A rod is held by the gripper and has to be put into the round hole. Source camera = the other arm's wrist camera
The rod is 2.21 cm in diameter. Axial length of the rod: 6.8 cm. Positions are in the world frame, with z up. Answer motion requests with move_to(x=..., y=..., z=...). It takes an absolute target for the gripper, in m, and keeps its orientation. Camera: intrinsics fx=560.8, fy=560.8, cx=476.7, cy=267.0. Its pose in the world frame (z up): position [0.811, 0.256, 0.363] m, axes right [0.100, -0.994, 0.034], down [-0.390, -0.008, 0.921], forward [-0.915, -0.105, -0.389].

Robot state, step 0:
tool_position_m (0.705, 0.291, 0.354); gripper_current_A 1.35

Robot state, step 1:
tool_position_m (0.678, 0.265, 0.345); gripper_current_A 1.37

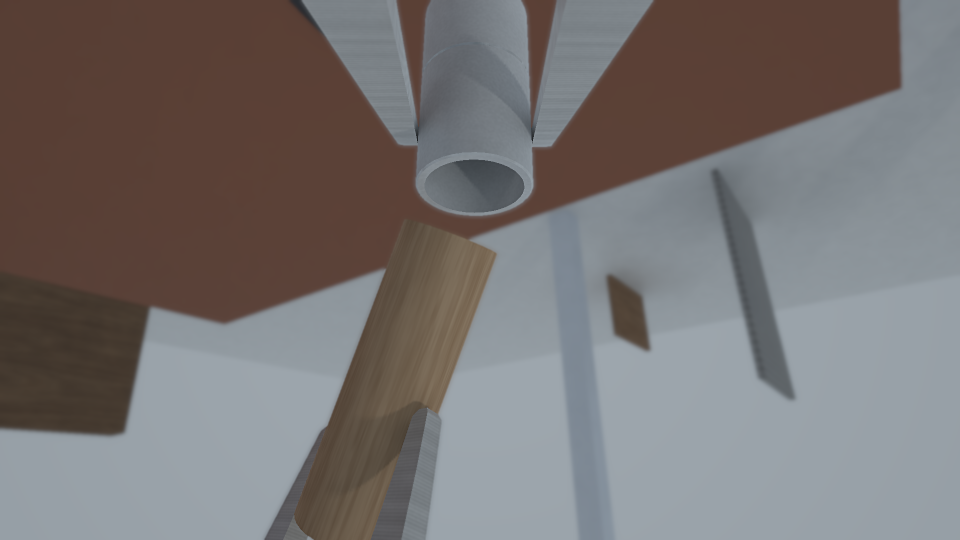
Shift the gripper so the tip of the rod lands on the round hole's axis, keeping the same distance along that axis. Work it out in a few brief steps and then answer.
Now at (0.678, 0.265, 0.345)
Move by (0.003, -0.005, 0.000)
x: 0.678 + 0.003 = 0.681
y: 0.265 - 0.005 = 0.260
z: 0.345 + 0.000 = 0.345
Final answer: move_to(x=0.681, y=0.260, z=0.345)
